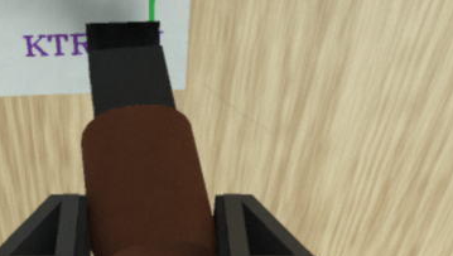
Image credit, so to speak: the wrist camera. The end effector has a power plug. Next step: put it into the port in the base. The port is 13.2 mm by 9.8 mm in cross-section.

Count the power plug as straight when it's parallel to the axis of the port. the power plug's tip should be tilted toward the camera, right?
no
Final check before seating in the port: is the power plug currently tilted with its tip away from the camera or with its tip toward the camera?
It is tilted with its tip 2° toward the camera.
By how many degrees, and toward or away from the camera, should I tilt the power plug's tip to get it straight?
2 degrees, away from the camera.
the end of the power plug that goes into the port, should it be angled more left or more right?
right
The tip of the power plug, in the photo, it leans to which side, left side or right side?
left
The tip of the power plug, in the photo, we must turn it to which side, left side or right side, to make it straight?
right
